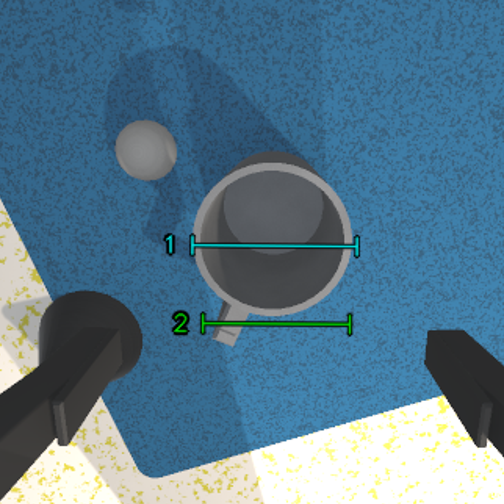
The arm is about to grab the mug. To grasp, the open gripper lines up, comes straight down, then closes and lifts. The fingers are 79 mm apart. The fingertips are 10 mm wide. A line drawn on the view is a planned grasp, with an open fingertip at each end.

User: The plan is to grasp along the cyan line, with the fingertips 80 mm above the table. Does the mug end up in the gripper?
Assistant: Yes
